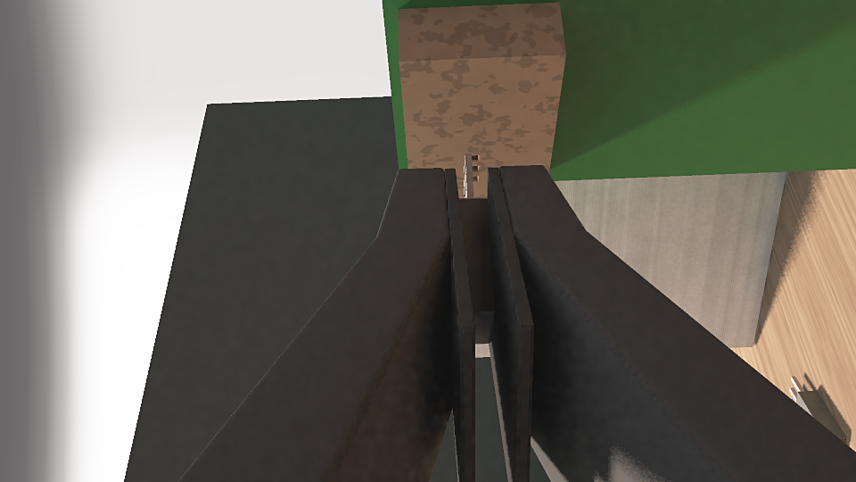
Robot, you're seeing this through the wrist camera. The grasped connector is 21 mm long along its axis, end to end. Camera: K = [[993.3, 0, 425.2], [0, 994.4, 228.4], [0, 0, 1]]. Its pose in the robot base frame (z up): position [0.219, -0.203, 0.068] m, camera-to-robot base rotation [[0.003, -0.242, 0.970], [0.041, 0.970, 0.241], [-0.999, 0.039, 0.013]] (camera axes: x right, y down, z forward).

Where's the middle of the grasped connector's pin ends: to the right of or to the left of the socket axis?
Left
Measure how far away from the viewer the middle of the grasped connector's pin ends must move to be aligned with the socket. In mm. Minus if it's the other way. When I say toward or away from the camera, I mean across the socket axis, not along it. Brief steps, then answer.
Leading end at (467, 166), socket at (473, 169)
Gap along the axis ≈ 7.1 mm
Pushed straight in, it lands at (464, 118)
Its miss has a component of 51.0 px toward the viewer
Scale that way ≈ 4.4 px/mm
Offset = 51.0 / 4.4 = 11.6 mm
Answer: 11.6
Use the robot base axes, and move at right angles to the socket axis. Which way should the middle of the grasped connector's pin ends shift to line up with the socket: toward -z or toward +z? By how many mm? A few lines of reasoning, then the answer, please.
Move to the right ≈ 0.8 mm, along [-0.03, -0.03, -1.00]
Move away from the viewer ≈ 11.6 mm, along [0.73, 0.69, -0.04]
z: 0.8 × -1.0 + 11.6 × -0.04 = -1.3 mm
Answer: -z, 1.3 mm
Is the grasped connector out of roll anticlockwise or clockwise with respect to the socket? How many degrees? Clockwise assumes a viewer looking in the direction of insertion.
Clockwise, 1°
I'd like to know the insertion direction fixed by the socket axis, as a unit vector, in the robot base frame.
[0.69, -0.73, 0.00]
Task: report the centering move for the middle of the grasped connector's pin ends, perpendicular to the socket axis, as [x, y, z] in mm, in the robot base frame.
[8.4, 7.9, -1.3]
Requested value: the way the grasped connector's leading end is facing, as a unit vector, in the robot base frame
[0.68, -0.74, 0.00]
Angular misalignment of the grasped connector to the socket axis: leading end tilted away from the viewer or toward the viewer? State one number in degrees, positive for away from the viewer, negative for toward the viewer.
-1
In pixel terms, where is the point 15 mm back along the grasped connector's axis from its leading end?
(473, 280)
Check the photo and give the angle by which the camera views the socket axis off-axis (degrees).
57°
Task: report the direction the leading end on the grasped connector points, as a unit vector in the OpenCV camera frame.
[-0.03, -0.88, 0.48]
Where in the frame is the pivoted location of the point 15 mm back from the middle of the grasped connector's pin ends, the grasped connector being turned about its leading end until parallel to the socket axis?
(473, 279)
